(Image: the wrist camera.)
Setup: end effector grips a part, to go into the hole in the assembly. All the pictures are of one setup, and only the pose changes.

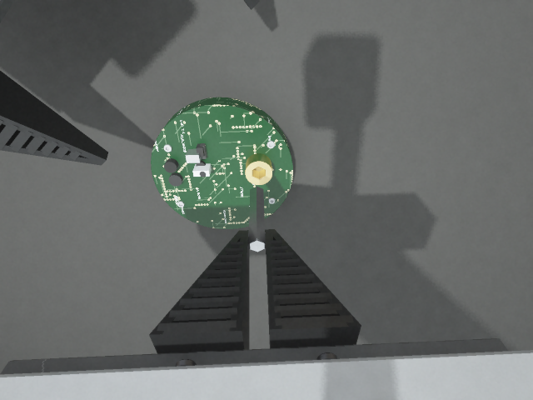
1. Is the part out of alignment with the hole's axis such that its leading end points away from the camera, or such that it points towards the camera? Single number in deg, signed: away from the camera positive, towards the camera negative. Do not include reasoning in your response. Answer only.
-4

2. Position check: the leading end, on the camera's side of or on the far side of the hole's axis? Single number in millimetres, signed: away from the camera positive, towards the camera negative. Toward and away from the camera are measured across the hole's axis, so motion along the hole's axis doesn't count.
-1.5
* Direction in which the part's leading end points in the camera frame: [-0.03, -0.62, 0.79]

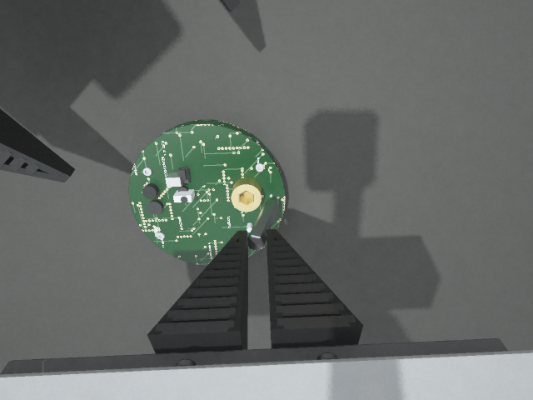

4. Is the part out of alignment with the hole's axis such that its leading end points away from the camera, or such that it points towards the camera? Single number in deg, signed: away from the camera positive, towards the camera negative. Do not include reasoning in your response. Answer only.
0

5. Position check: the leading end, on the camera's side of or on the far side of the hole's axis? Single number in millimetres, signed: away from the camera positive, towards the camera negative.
+3.4
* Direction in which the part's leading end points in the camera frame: [0.20, -0.40, 0.89]

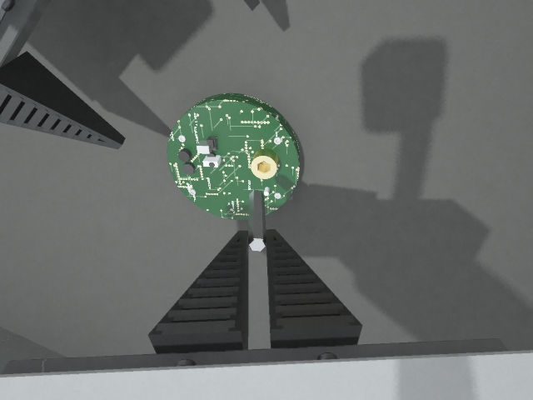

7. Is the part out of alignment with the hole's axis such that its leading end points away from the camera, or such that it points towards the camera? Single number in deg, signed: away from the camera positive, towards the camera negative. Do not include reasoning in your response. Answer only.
+2

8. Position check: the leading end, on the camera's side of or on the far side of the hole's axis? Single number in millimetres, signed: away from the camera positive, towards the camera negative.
0.0
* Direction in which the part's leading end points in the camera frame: [-0.03, -0.56, 0.83]
